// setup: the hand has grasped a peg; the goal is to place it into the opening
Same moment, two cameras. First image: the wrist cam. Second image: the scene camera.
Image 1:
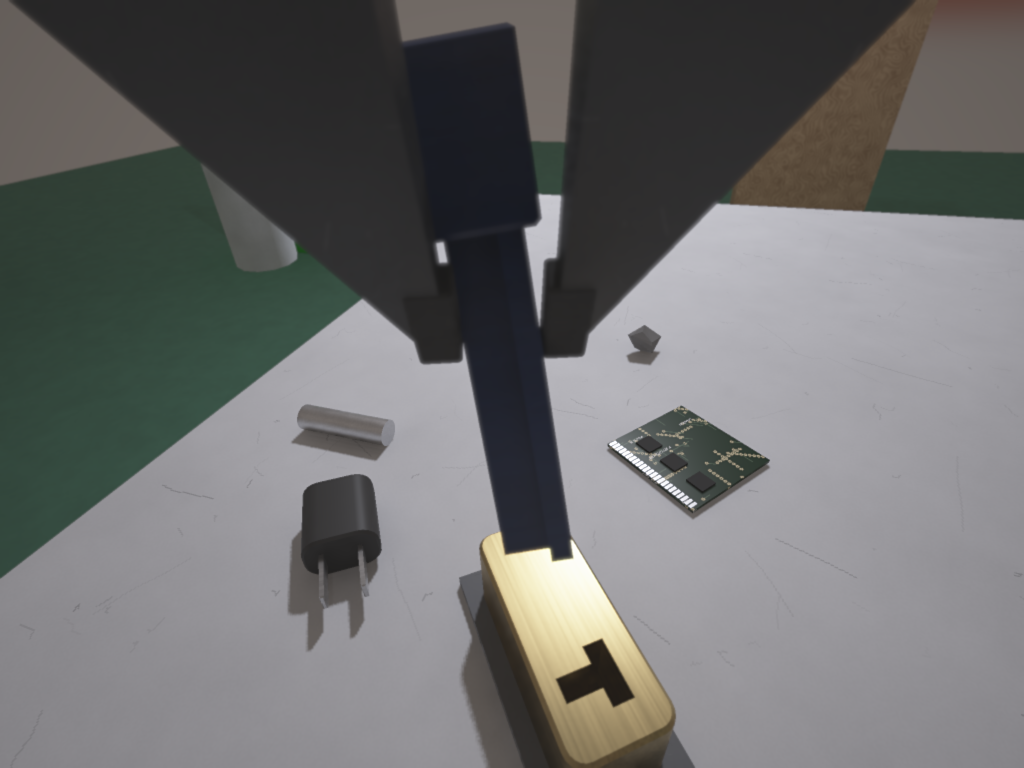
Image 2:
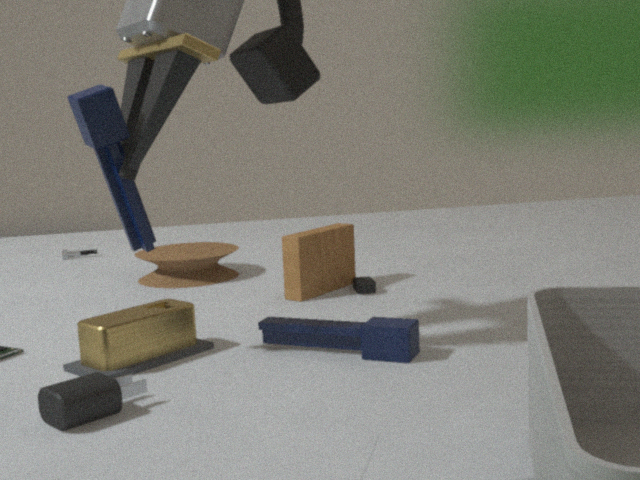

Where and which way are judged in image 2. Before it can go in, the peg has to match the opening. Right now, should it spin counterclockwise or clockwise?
counterclockwise
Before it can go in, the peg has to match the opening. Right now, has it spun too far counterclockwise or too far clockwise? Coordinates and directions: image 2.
clockwise
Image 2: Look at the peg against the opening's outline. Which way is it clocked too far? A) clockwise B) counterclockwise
A
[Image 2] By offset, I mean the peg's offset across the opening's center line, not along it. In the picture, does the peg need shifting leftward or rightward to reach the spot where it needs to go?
It needs shifting rightward.
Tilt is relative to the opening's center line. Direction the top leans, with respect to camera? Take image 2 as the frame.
Toward the camera.
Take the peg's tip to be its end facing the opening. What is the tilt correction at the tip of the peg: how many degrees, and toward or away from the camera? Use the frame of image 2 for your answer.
12° toward the camera
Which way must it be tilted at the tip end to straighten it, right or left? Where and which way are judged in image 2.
left
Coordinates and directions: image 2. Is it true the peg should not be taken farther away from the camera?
No
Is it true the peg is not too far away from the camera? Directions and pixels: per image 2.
Yes
